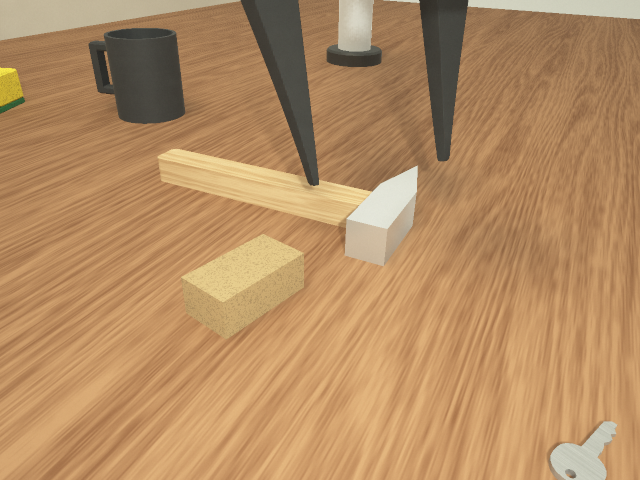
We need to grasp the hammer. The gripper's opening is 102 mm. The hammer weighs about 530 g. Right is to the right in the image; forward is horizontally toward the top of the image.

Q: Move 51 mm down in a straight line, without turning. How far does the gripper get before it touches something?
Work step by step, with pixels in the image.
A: Path of the gripper's tip: [382, 172] to [376, 235]
Height above the table: 37 mm to -14 mm
After 37 mm, a finger hits the table at [432, 205].
Answer: About 37 mm
